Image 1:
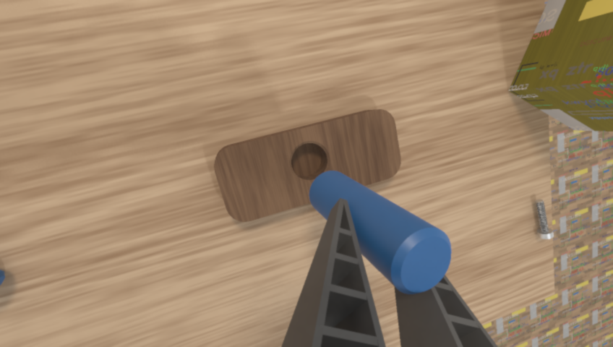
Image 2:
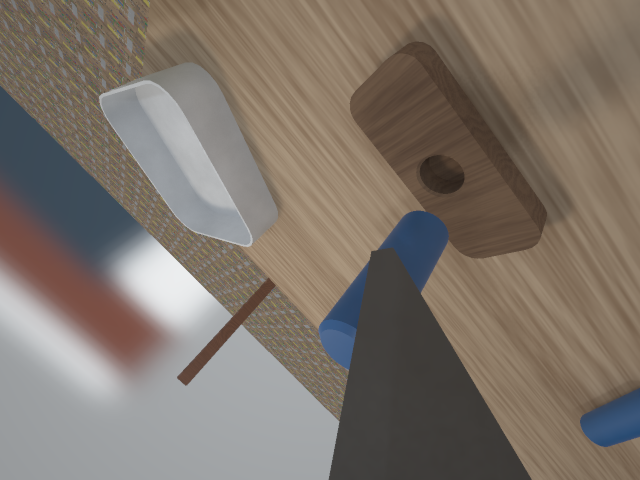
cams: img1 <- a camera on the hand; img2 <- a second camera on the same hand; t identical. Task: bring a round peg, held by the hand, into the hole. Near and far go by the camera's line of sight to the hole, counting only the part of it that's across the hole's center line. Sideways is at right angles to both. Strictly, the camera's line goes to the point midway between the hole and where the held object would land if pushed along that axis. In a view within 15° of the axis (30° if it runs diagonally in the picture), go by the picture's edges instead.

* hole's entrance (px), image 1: [310, 162]
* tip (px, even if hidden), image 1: [328, 190]
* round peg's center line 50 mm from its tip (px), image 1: [385, 234]
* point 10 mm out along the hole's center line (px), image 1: [314, 164]
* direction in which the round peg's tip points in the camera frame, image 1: [-0.35, -0.26, 0.90]
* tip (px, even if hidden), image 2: [424, 230]
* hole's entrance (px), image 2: [440, 176]
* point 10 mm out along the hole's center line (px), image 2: [433, 186]
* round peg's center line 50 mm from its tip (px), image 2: [375, 306]
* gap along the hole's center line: 44.6 mm
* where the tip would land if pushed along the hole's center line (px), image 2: [457, 177]
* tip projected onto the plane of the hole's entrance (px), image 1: [306, 175]
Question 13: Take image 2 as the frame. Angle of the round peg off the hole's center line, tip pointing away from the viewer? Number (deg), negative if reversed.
8
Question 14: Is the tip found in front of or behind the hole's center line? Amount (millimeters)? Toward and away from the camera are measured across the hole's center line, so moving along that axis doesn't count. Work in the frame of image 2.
in front, 4.9 mm
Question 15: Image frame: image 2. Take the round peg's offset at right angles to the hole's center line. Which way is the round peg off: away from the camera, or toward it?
toward
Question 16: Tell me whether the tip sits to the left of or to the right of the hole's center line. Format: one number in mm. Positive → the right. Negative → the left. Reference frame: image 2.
7.5
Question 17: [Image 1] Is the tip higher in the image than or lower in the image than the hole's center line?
lower
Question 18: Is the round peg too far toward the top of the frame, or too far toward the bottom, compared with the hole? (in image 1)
Too far toward the bottom
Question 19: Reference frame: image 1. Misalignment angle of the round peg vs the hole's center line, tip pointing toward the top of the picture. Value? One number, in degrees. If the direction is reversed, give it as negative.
1
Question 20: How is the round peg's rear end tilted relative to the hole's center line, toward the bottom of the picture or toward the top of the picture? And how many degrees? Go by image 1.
down, 1°
